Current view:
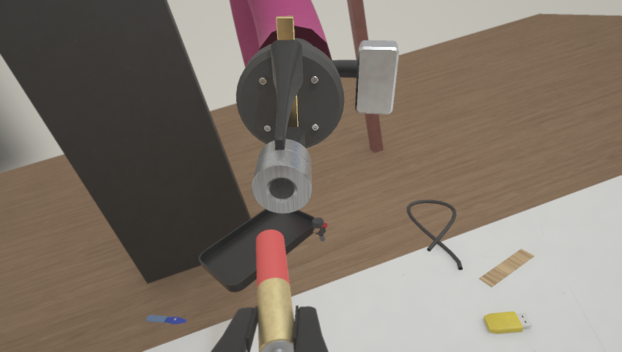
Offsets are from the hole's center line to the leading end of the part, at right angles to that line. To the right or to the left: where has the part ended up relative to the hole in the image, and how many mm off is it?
To the left, 2.2 mm
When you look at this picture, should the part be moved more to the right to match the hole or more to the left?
right
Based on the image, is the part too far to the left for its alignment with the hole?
Yes
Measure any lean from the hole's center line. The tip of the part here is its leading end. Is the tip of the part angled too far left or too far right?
Too far left
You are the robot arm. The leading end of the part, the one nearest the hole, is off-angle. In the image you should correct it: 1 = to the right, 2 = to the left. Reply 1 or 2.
1
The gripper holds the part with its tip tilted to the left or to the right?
The tip is tilted to the left.
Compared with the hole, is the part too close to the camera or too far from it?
Too far
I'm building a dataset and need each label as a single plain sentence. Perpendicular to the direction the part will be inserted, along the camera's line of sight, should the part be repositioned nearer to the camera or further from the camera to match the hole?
It should be repositioned nearer to the camera.
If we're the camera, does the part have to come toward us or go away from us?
toward us
